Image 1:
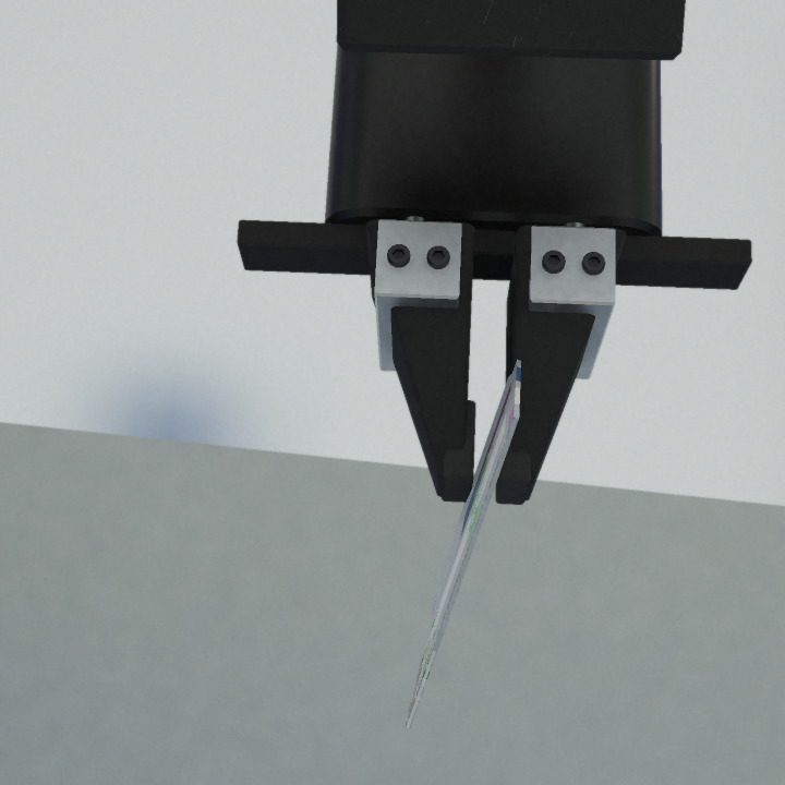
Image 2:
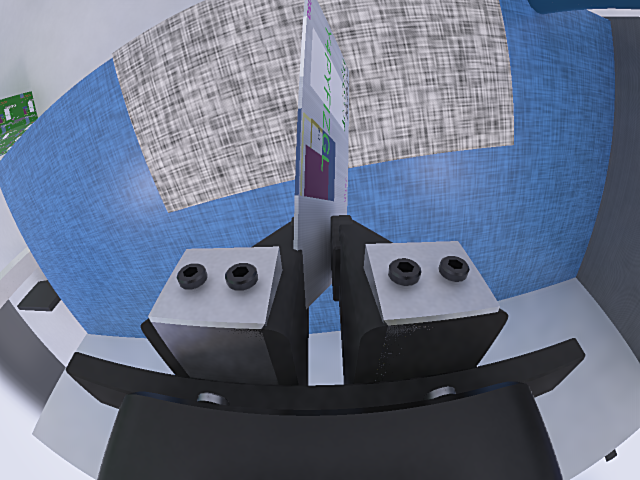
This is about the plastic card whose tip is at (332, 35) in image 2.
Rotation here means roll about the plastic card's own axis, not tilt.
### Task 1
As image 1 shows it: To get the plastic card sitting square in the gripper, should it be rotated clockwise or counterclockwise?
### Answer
Counterclockwise
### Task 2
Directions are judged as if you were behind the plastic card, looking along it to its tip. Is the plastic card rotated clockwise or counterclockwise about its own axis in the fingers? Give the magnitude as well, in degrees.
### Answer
16° counterclockwise
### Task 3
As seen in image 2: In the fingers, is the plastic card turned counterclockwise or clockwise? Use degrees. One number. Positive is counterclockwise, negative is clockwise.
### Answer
16
